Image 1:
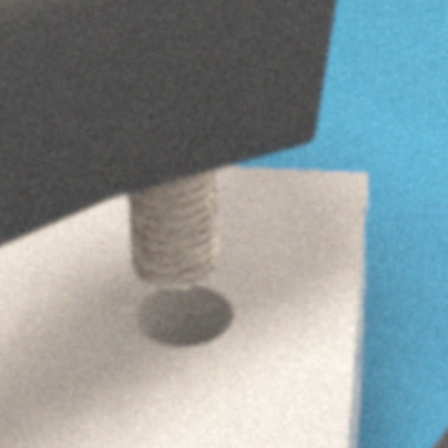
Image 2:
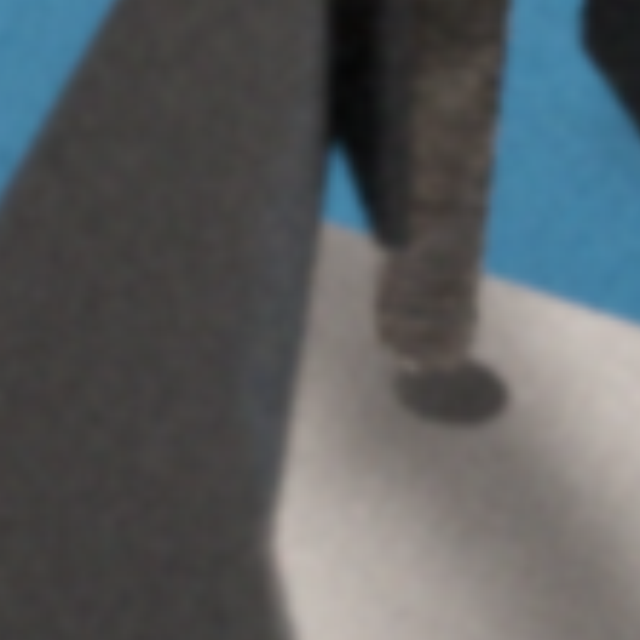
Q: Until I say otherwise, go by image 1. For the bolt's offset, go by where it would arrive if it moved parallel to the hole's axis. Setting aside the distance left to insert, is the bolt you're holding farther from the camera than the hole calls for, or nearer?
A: Farther
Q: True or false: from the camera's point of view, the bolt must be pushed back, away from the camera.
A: False
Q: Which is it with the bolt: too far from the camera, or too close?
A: Too far from the camera, 2.2 mm.
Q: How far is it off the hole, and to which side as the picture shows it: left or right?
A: 0.7 mm to the left
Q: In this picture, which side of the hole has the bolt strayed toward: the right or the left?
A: It has strayed toward the left.
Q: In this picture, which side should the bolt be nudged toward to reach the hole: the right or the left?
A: It should be nudged toward the right.
